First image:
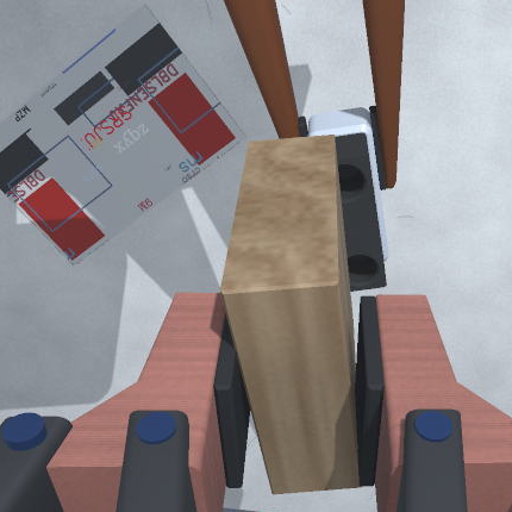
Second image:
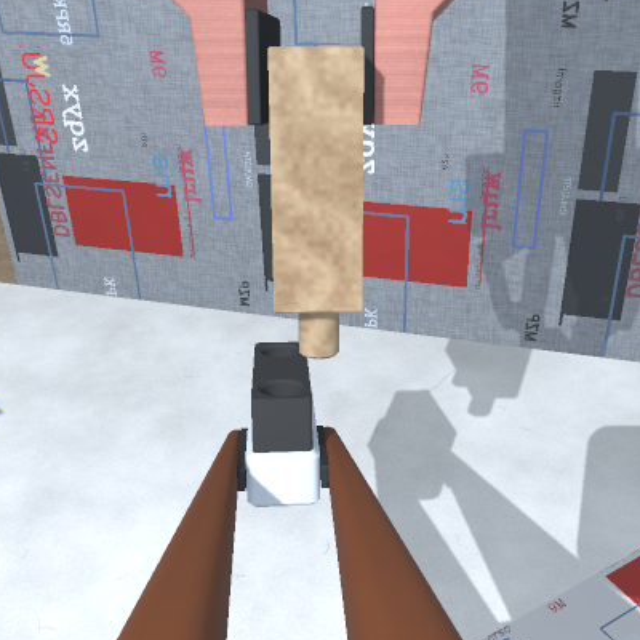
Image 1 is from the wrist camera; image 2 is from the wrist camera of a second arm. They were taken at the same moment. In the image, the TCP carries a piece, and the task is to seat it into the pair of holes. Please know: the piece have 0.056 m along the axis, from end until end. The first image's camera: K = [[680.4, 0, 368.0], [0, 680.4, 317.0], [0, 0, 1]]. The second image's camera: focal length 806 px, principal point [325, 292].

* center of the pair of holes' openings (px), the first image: [352, 229]
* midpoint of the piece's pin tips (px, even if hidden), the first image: [307, 211]
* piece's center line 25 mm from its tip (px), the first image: [305, 281]
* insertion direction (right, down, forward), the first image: [-0.05, -0.64, 0.76]
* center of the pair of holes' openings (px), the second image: [280, 367]
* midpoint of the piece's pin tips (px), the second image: [319, 333]
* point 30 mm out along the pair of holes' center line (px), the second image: [277, 236]
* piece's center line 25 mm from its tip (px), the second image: [319, 213]
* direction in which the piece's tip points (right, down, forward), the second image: [0.01, 0.97, 0.26]
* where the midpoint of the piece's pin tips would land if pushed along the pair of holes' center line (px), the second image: [320, 388]
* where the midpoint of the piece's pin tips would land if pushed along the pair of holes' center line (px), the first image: [308, 184]

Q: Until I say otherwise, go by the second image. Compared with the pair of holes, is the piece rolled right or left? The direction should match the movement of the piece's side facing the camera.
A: left

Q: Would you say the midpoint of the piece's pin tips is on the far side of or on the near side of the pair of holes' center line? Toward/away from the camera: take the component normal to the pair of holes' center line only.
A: near side

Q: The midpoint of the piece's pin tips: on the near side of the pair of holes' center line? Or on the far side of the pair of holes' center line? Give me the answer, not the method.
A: near side

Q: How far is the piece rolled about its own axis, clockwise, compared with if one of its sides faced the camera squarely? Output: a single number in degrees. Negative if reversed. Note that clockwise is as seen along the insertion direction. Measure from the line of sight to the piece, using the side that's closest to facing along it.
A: +0.8

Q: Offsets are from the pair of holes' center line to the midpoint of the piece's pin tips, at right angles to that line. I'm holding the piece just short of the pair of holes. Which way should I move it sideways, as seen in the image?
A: Left.

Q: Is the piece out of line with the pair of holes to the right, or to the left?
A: right

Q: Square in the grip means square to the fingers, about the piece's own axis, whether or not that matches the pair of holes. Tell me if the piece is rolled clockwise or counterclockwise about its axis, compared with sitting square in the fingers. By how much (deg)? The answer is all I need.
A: counterclockwise, 6.7 degrees
